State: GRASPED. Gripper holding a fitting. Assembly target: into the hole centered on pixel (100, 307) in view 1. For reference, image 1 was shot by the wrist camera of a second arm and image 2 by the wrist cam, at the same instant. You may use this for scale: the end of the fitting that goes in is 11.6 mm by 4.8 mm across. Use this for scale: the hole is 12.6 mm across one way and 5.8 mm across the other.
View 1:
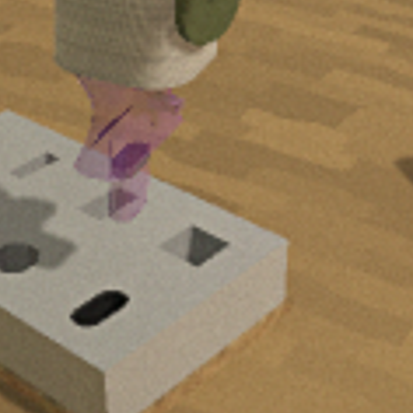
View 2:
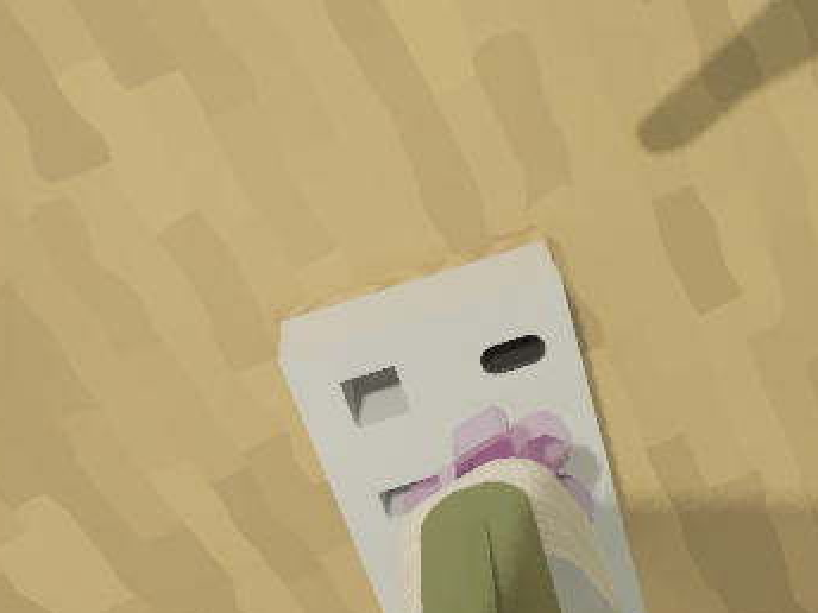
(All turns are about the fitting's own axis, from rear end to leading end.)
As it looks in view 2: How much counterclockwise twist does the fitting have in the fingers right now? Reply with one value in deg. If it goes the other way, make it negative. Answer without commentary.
17
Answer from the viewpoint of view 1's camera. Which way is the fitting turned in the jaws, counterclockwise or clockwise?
Counterclockwise
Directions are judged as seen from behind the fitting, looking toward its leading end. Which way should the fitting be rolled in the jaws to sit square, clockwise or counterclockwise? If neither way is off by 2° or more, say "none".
Clockwise
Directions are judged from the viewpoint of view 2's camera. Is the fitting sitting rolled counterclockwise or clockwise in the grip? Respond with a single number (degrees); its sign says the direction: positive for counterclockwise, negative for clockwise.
17
